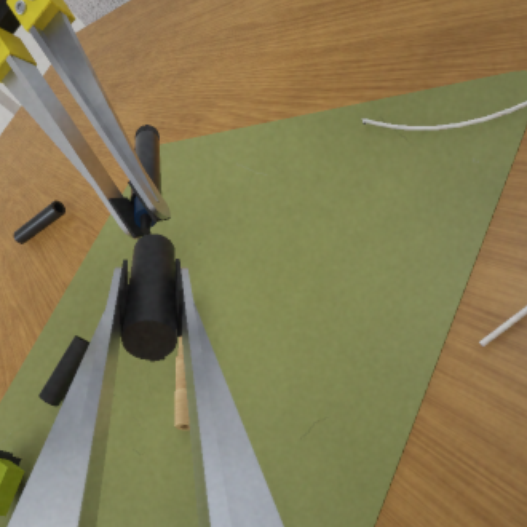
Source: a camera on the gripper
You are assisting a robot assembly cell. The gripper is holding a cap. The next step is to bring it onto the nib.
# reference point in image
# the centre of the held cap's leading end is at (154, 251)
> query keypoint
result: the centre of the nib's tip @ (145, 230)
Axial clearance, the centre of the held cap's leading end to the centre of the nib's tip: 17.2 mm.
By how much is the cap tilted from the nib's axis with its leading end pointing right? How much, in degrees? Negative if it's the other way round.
2.1

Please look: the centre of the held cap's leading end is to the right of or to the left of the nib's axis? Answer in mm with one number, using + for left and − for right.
-4

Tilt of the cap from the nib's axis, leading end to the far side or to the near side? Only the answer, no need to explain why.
far side

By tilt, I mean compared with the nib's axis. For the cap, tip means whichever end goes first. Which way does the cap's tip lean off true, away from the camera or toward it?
Away
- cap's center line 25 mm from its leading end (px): (152, 289)
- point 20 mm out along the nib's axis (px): (145, 258)
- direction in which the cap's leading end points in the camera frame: [0.01, -0.59, 0.81]
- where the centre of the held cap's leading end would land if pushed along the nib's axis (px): (154, 228)
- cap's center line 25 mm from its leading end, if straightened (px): (154, 292)
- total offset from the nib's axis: 4 mm
